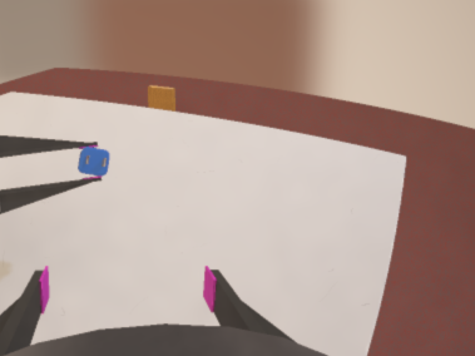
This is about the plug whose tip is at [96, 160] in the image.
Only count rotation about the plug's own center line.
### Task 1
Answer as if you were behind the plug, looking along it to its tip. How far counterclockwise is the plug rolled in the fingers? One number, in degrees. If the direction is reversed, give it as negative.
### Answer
16
